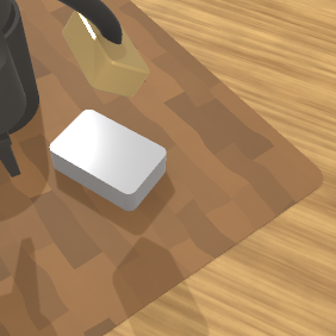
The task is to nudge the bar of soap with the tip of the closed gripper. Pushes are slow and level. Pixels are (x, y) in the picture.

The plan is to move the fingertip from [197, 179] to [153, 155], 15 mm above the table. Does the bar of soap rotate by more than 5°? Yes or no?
Yes
